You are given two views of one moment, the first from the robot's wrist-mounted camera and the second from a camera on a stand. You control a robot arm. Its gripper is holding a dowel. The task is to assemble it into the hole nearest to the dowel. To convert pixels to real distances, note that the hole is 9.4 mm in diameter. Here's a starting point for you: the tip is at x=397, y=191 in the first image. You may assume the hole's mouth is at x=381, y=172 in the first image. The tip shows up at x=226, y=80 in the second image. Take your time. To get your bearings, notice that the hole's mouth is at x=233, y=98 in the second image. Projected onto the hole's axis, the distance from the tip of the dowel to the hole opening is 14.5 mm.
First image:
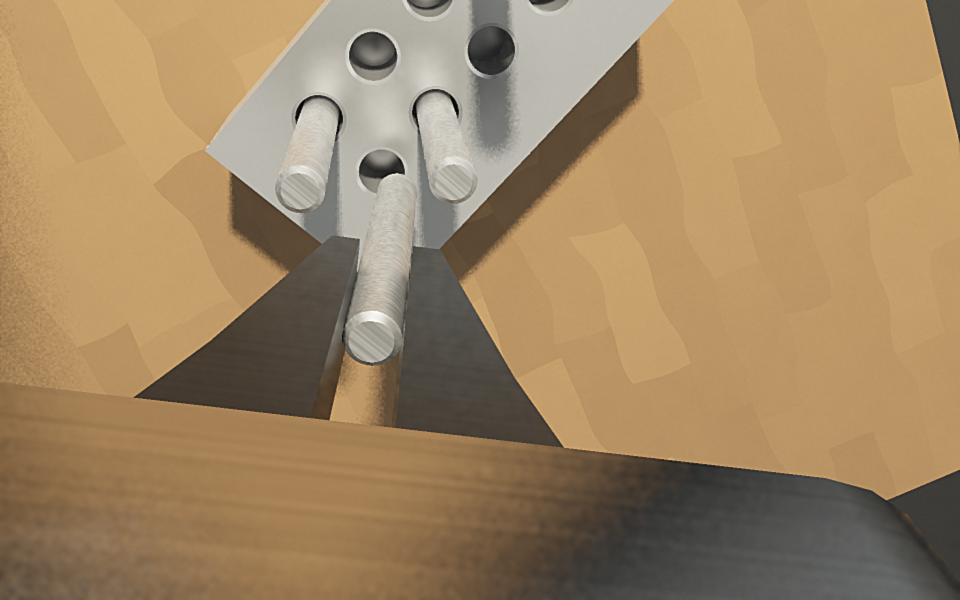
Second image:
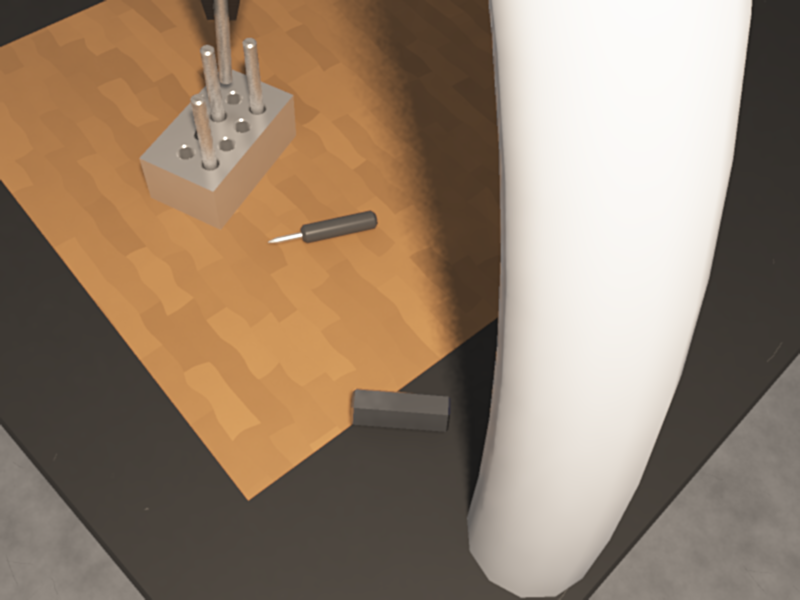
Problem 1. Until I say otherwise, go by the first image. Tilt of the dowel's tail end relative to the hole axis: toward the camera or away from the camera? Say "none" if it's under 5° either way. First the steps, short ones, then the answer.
If it were straight, the dowel would be seen about 16° from end-on
It's seen about 16° from end-on
Its tail end leans 16 - 16 = 0°
So: none
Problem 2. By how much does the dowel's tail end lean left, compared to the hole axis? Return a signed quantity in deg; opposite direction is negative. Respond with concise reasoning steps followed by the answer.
Tip at x=397, y=191
50 mm back along its center line: x=380, y=288
If it were straight, that would be at x=404, y=292
The difference has a component of 23.0 px left
At about 7.15 px/mm, that's 23.0 / 7.15 = 3.2 mm
Its tail end leans asin(3.2 / 50) = 4° that way, so its tip points right
So: 4
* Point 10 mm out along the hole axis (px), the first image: x=382, y=186
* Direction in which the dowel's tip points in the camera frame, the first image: [-0.03, -0.38, 0.93]
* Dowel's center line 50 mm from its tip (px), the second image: x=221, y=10
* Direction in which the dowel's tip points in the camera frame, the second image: [-0.12, 0.54, 0.84]
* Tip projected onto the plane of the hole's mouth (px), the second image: x=228, y=99
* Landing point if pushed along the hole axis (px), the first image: x=396, y=171
